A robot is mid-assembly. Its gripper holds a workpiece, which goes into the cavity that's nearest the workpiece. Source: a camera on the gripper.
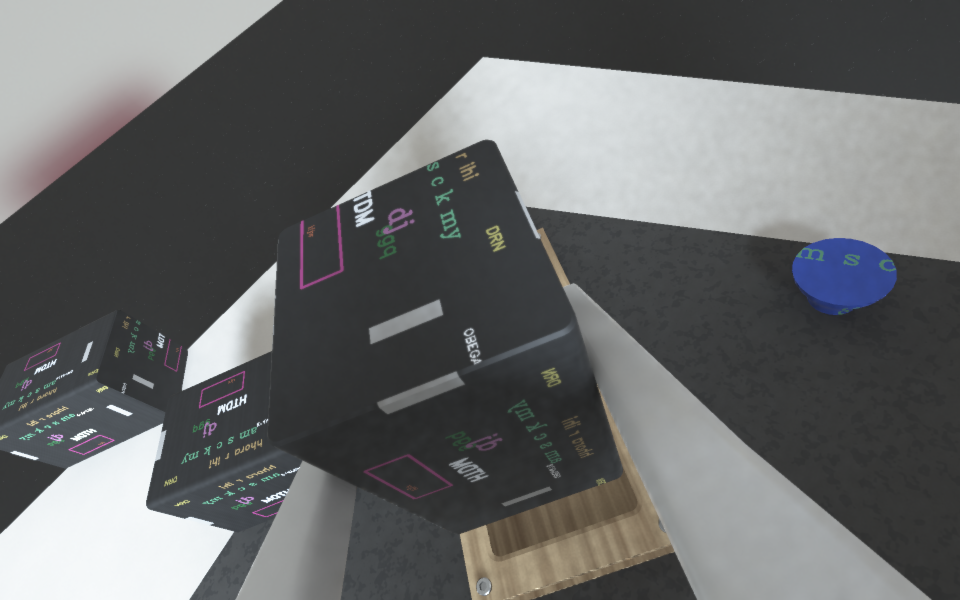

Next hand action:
It's lined up and straight, so guide it straight in.

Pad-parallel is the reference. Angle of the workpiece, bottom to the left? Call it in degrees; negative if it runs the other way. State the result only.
1
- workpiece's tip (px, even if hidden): [512, 422]
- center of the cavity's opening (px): [541, 458]
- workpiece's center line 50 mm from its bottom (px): [458, 351]
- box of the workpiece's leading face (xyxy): [425, 329, 623, 534]
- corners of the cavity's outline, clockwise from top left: [462, 420], [582, 373], [640, 507], [492, 558]
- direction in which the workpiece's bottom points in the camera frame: [0.32, 0.55, 0.77]
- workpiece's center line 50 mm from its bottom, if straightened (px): [453, 350]
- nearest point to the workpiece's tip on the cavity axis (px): [512, 423]
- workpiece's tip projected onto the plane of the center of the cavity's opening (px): [540, 458]
